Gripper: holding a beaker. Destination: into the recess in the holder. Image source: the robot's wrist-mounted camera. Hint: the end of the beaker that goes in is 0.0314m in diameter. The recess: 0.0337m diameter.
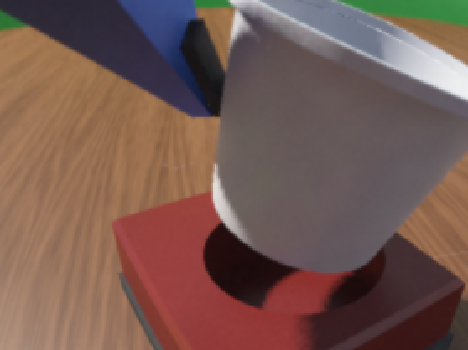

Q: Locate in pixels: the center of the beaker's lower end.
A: (298, 210)
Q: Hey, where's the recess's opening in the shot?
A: (294, 249)
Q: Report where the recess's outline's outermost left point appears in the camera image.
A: (204, 244)
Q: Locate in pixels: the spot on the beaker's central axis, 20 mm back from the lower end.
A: (342, 112)
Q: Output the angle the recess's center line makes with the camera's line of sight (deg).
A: 53
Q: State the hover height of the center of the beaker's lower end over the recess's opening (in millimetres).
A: 6.9
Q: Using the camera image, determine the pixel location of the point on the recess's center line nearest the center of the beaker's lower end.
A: (296, 217)
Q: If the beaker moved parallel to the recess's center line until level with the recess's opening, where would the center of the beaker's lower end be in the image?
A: (296, 241)
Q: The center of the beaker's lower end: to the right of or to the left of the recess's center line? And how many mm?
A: 0.3 mm right
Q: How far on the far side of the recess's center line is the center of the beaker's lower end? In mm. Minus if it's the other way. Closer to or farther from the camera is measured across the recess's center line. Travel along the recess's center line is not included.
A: 2.3
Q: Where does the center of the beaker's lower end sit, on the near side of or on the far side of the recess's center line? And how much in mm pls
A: 2.3 mm to the far side
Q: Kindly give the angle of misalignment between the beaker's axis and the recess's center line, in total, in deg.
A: 17
